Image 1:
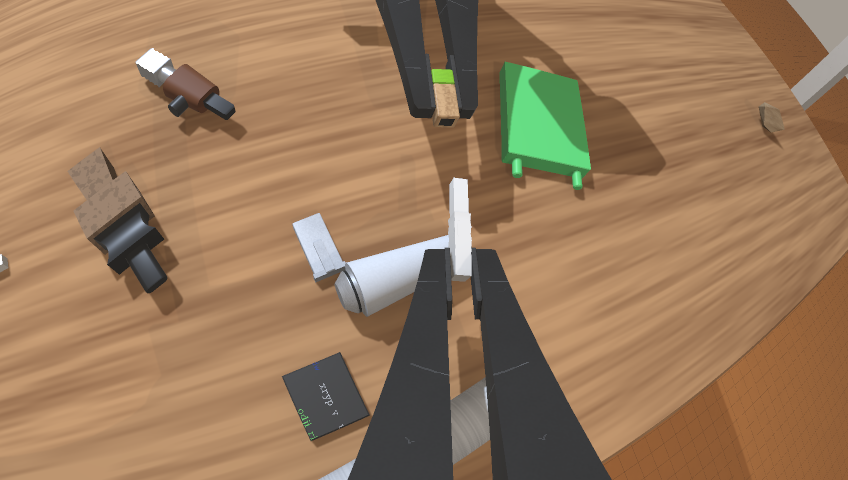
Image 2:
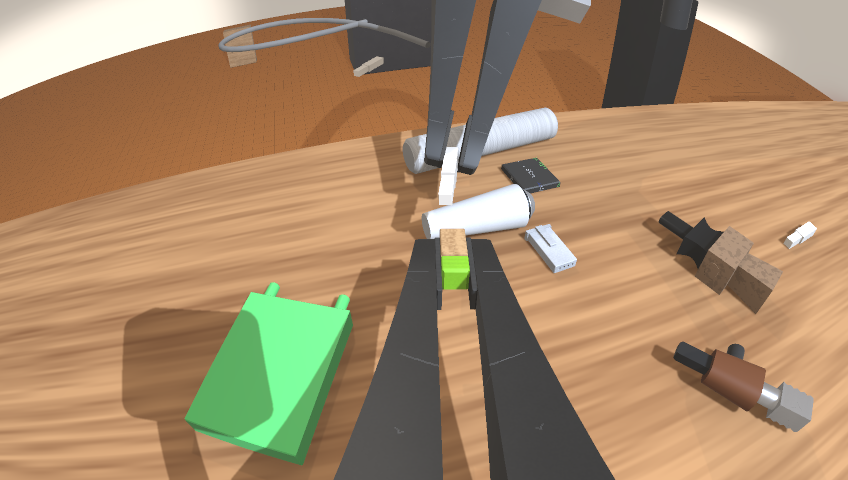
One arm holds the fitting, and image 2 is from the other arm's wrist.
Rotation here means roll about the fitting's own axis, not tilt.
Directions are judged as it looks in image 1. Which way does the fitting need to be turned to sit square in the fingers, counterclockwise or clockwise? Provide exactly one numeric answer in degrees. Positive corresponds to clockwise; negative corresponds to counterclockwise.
-15
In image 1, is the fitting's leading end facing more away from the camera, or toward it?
Away
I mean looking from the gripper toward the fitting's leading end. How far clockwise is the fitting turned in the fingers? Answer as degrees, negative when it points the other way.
15
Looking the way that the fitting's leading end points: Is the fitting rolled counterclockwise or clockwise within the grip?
Clockwise
